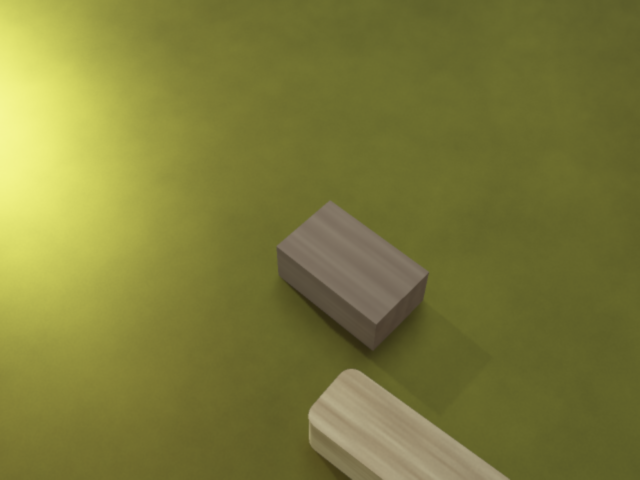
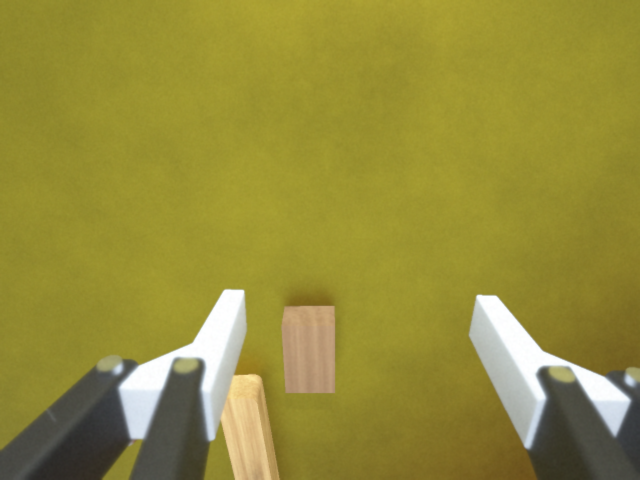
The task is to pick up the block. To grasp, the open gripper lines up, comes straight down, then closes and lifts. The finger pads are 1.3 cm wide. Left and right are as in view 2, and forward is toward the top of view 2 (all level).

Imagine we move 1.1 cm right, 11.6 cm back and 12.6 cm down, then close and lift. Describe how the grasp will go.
A finger hits the block on the way in.

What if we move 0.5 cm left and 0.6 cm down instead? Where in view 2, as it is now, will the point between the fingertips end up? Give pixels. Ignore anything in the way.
(339, 302)

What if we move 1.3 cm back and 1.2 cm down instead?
(354, 326)

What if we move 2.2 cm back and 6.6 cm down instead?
(347, 269)

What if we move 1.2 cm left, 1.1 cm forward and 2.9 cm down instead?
(318, 235)
